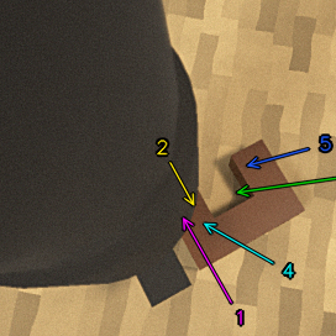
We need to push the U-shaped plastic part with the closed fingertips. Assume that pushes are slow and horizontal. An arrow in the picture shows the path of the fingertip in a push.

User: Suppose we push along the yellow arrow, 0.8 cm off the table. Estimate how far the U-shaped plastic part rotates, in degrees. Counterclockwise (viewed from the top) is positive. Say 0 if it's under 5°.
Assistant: 15
